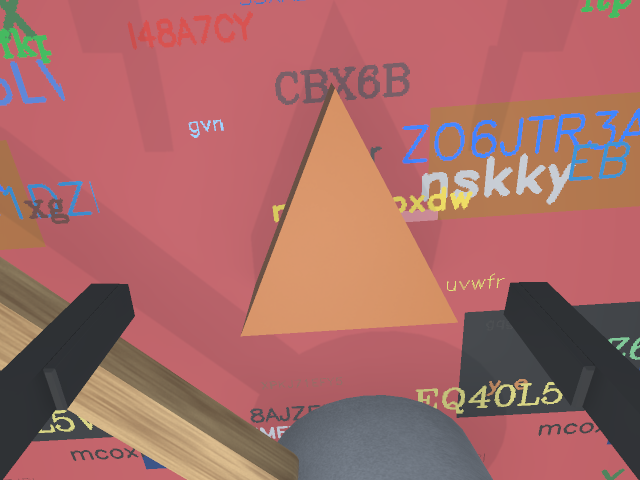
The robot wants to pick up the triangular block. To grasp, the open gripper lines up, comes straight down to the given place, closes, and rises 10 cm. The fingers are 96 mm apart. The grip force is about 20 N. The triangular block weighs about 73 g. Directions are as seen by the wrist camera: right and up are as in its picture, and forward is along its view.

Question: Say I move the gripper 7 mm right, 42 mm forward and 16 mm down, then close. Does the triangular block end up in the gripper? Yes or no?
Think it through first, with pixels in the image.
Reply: Open fingertips: [205, 327] and [472, 326]
Their height above the table: 18 mm
Way in: clear.
Between the pads: nothing. They close 2 mm to the side of it.
Answer: No
